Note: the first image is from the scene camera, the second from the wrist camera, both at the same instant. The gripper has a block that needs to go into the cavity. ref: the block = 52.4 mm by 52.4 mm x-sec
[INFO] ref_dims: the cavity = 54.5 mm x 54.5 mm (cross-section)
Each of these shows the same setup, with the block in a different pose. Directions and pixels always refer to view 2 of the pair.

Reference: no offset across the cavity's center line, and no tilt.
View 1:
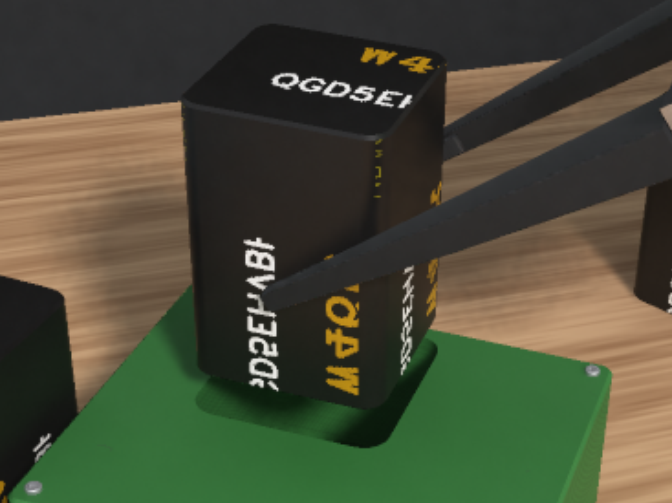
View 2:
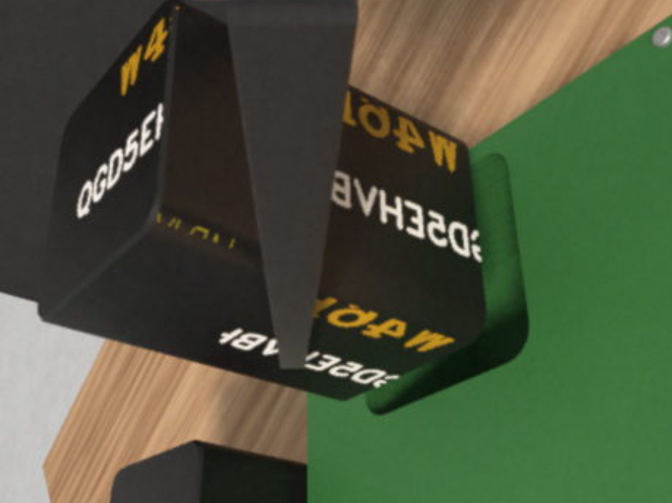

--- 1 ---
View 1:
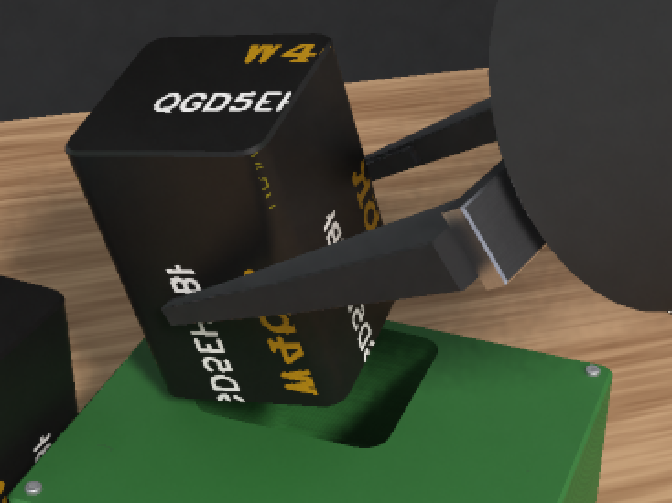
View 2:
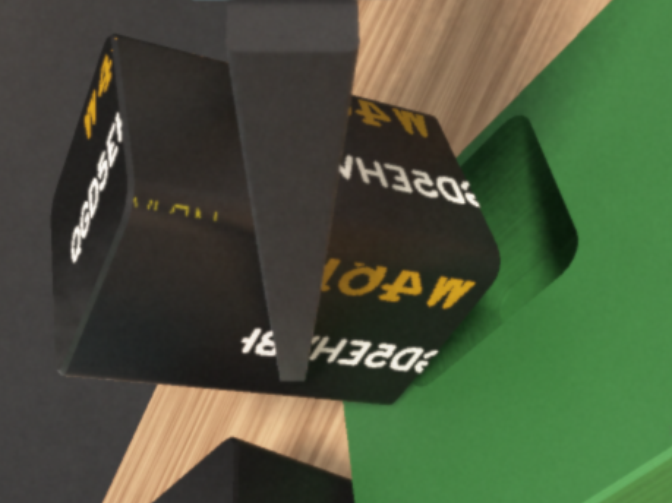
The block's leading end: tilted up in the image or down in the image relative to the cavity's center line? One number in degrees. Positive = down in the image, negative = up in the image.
-14.6
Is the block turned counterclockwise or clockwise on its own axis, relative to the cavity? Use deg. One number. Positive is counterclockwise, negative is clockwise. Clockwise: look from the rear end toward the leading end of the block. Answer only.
-0.1

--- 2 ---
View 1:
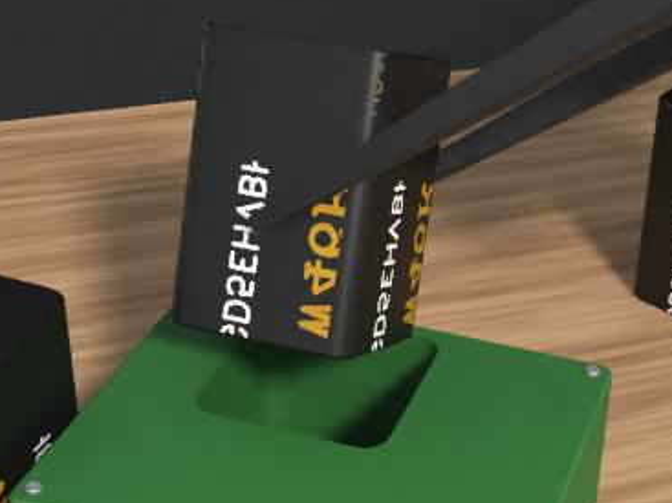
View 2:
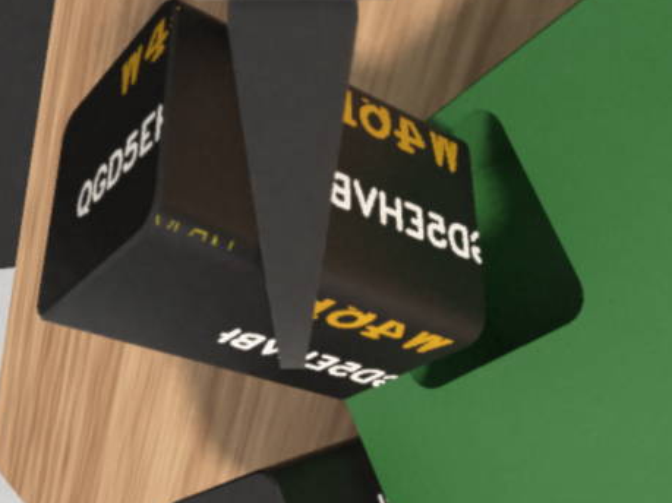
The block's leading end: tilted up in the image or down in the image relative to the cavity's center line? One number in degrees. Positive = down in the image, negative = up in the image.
23.3
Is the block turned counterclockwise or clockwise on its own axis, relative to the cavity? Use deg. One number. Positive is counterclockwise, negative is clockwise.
-4.0

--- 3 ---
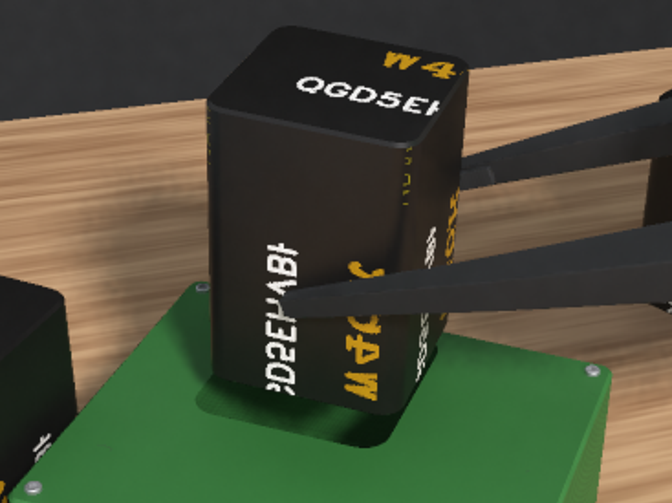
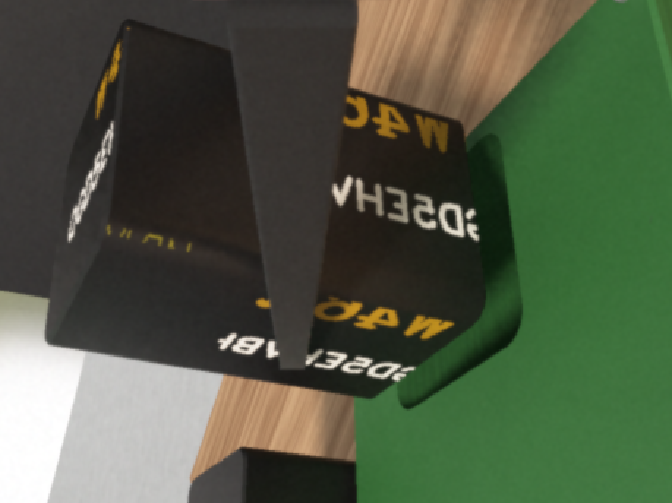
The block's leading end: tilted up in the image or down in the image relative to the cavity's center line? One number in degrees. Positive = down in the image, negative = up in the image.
1.0
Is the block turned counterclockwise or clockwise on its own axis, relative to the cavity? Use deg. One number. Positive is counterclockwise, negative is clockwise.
1.7
